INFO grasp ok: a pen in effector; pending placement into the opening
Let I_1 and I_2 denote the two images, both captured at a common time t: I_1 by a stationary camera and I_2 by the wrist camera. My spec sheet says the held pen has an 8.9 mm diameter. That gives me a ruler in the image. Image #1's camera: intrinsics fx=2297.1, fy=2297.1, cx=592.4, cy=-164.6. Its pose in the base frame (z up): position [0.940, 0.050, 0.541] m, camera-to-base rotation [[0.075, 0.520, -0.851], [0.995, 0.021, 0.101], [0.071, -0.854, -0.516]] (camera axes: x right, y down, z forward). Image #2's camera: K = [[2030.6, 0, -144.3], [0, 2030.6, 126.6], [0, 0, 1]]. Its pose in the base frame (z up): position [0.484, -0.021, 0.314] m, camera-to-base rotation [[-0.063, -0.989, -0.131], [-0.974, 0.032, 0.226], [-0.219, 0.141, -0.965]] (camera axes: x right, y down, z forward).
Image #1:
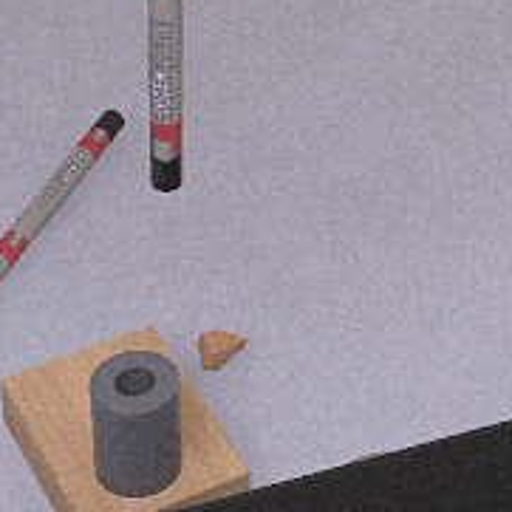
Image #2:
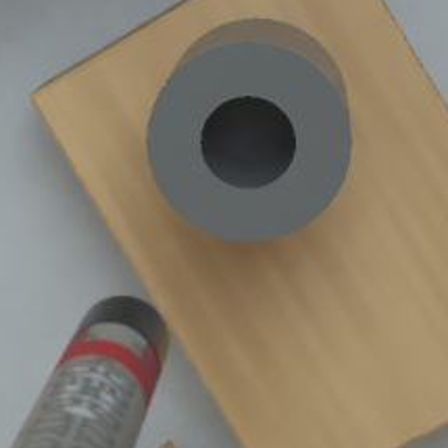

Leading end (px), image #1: (166, 184)
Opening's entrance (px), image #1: (134, 381)
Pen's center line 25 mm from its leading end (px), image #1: (166, 113)
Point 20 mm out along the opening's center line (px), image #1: (132, 330)
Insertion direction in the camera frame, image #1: [-0.07, 0.85, 0.52]
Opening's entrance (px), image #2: (247, 142)
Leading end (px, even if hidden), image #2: (124, 337)
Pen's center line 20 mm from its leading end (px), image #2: (99, 392)
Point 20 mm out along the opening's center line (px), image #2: (242, 167)
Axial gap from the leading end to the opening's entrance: 66.4 mm
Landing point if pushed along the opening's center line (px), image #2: (171, 213)
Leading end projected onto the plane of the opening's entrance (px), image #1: (172, 359)

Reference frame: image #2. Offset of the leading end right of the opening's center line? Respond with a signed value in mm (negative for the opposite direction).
-9.4

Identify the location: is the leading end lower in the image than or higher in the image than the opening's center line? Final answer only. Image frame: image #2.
Lower

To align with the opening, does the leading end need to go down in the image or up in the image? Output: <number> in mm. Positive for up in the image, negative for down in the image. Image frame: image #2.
+9.6
